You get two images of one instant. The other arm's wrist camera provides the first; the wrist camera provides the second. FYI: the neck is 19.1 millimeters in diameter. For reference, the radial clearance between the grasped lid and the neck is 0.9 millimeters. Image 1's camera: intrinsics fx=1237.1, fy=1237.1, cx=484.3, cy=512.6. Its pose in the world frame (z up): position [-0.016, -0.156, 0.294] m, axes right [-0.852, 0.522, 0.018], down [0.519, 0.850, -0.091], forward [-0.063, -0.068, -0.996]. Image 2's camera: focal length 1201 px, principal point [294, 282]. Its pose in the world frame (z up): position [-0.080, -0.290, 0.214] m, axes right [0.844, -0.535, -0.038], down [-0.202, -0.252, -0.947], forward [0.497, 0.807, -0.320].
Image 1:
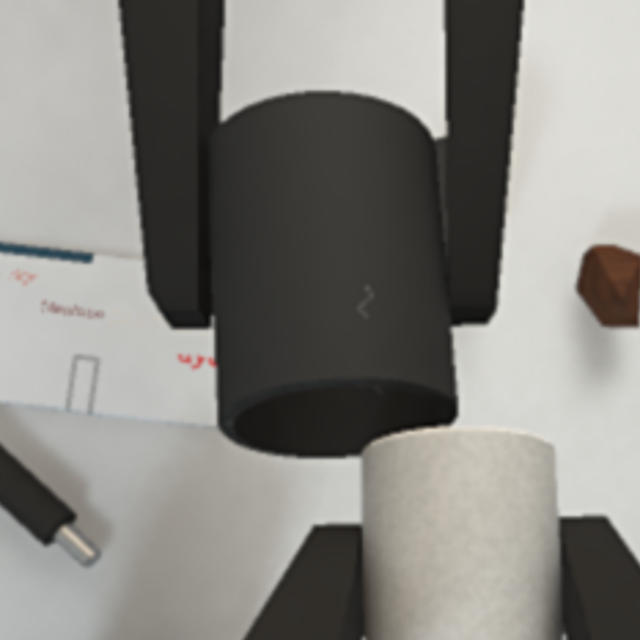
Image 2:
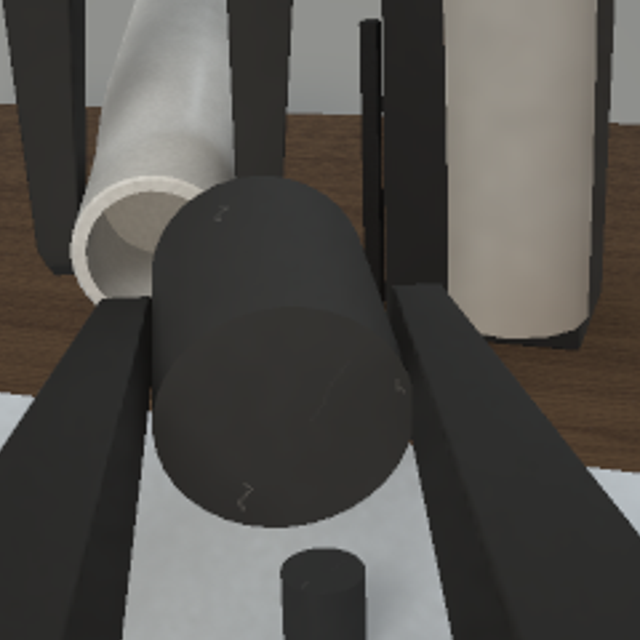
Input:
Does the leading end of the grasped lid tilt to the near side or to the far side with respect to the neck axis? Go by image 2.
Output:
Near side
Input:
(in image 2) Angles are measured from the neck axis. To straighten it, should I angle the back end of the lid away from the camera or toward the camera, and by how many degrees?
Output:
Toward the camera, 3 degrees
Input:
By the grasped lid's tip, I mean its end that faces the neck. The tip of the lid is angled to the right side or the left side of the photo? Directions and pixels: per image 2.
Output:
It is angled to the left side.
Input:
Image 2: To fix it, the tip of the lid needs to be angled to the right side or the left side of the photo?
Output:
It needs to be angled to the right side.
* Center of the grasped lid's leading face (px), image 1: [340, 423]
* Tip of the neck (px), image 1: [458, 451]
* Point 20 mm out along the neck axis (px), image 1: [452, 259]
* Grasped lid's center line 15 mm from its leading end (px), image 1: [331, 284]
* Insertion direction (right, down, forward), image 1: [0.04, 0.98, -0.20]
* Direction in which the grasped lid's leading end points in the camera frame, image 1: [0.09, 0.97, -0.24]
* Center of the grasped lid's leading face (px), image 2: [258, 273]
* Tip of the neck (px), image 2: [155, 255]
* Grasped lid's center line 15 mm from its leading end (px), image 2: [270, 341]
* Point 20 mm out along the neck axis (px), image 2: [144, 336]
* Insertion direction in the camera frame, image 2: [-0.05, -0.42, 0.91]
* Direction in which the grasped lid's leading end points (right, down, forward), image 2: [-0.11, -0.46, 0.88]
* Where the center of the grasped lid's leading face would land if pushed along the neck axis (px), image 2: [257, 260]
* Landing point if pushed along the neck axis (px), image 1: [340, 458]
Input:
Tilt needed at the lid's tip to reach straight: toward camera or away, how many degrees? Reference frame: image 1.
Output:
Away, 3°
